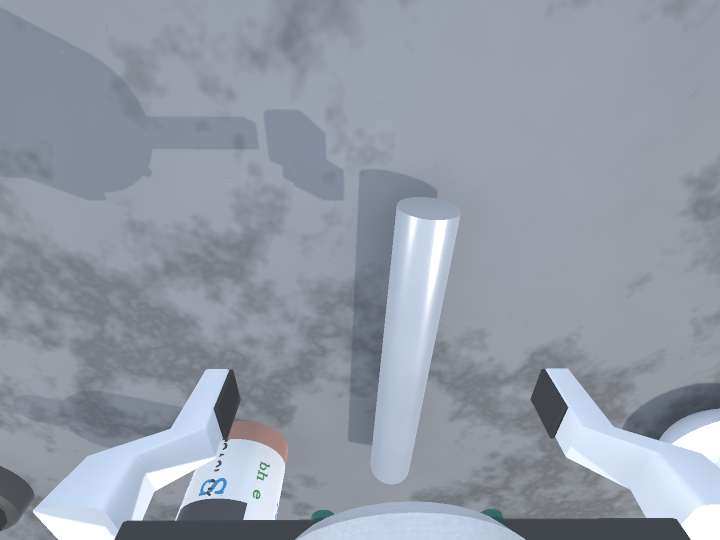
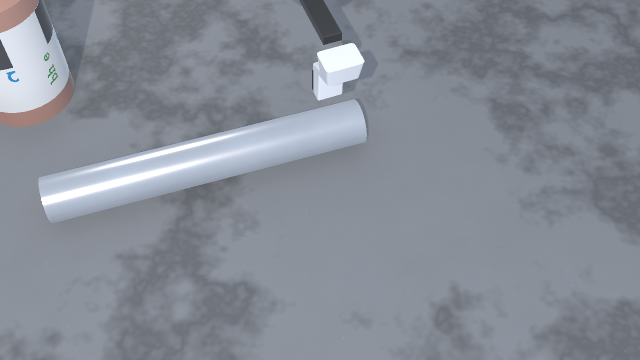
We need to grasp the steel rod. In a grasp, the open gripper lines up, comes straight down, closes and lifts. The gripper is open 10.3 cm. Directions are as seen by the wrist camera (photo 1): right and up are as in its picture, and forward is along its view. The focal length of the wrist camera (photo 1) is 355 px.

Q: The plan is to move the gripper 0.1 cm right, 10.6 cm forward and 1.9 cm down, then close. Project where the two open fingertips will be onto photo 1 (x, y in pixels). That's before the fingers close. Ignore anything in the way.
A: (295, 361) and (455, 360)

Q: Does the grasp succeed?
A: Yes.
